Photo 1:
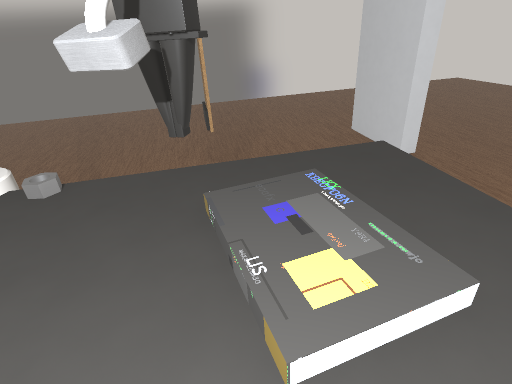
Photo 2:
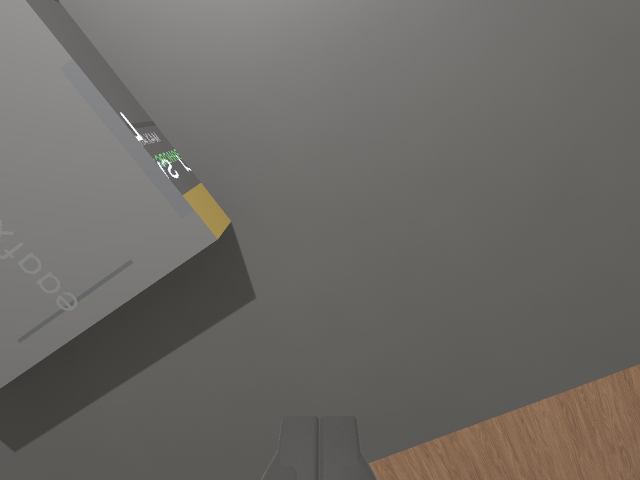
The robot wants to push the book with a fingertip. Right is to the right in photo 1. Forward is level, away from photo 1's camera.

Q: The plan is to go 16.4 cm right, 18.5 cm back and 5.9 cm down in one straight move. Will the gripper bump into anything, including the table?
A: Yes
